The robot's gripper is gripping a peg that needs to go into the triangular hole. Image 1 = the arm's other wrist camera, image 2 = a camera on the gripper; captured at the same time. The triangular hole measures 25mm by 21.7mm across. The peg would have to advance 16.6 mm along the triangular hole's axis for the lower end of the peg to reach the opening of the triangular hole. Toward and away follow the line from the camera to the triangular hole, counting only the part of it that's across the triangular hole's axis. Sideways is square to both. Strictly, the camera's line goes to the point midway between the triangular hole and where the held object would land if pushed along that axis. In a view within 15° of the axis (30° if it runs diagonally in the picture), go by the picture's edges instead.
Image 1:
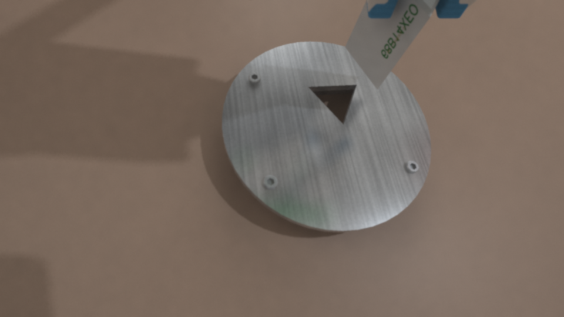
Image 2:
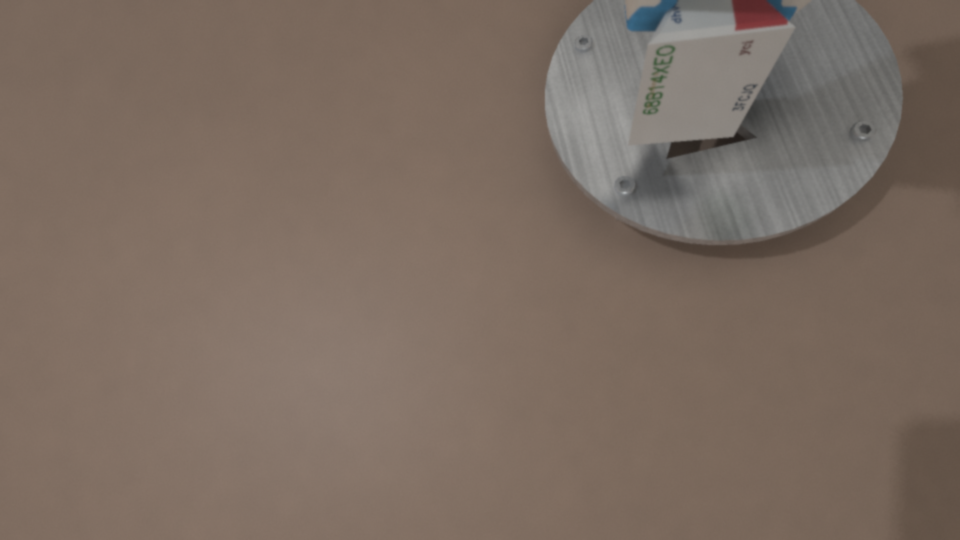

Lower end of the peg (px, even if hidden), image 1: [372, 64]
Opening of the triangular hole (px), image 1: [336, 98]
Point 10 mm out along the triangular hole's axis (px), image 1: [343, 84]
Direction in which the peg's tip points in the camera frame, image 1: [-0.14, 0.40, 0.91]
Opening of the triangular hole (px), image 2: [703, 126]
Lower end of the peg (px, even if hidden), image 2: [675, 118]
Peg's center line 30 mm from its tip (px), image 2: [706, 30]
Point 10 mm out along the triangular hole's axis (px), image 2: [712, 105]
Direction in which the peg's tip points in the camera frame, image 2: [0.18, 0.28, 0.94]
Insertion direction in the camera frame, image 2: [0.18, 0.28, 0.94]
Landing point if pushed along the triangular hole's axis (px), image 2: [664, 152]
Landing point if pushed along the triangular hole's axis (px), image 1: [357, 88]
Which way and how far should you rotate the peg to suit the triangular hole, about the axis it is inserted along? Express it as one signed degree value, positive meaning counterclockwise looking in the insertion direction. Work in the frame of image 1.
+10°
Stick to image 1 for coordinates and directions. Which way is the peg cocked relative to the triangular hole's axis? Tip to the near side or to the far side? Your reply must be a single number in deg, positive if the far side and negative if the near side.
0
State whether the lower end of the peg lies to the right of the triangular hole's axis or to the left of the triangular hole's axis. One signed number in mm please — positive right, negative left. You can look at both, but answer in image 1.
6
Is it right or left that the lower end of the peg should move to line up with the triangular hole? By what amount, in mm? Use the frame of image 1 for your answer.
Left, 6 mm
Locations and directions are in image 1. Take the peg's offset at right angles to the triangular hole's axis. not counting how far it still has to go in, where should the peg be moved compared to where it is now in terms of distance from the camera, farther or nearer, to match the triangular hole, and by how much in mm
nearer, 12 mm
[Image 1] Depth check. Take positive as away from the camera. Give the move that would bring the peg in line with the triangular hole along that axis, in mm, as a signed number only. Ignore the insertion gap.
-12
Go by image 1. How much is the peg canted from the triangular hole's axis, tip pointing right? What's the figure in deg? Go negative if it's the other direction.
0
